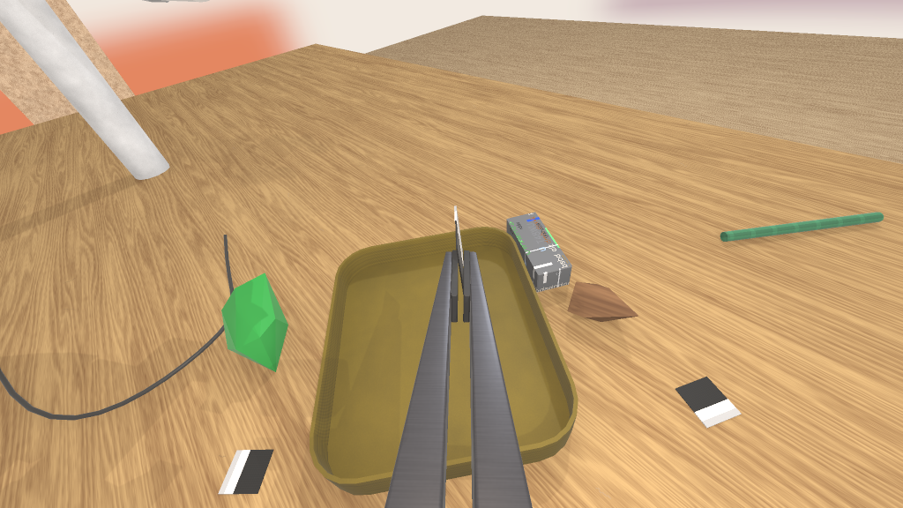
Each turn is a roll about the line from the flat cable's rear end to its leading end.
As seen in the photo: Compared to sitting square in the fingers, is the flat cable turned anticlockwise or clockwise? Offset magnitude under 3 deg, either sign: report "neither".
Anticlockwise

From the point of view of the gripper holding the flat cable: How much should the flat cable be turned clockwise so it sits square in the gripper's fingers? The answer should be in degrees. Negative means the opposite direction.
6.5

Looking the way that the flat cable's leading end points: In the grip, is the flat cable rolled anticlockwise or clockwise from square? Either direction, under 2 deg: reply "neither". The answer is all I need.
Anticlockwise

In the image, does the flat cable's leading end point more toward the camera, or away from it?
Away
